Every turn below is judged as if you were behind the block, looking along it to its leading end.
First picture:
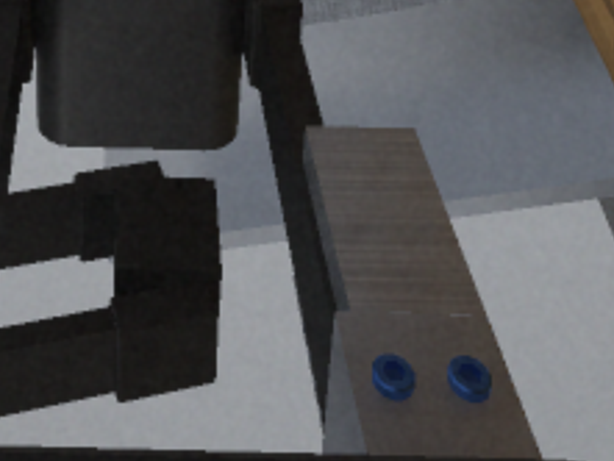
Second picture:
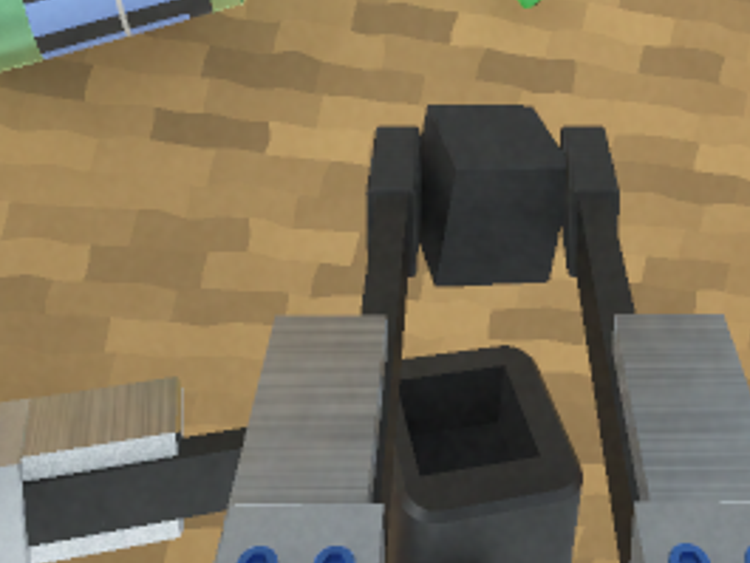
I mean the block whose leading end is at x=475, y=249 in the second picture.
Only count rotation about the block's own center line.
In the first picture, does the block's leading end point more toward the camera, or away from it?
Toward
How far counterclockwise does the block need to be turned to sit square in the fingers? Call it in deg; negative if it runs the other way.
-16
